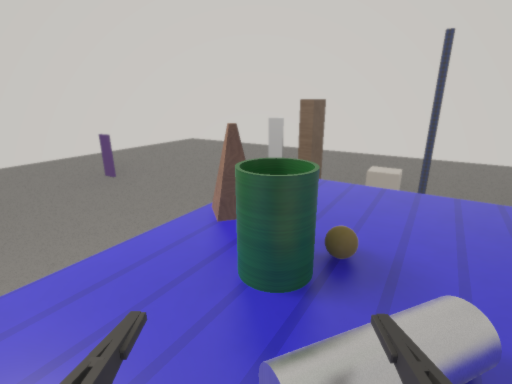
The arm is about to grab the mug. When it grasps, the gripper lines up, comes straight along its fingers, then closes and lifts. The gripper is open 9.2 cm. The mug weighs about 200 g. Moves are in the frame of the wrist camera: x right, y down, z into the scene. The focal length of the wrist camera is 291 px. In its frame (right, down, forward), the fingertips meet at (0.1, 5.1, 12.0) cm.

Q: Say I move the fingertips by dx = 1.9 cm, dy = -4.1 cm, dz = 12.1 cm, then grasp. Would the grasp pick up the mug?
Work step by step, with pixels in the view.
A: Open fingertips: (224, 204) and (335, 204)
Their height above the table: 6.7 cm
Way in: clear.
The fingers overlap it by 2.6 cm from their tips.
Width at the pads: 6.5 cm
Once gripped, the pads press on it about 10° from head-on.
Weight: about 200 g
Center of mass: (274, 223)
The pads can hold that.
Answer: Yes
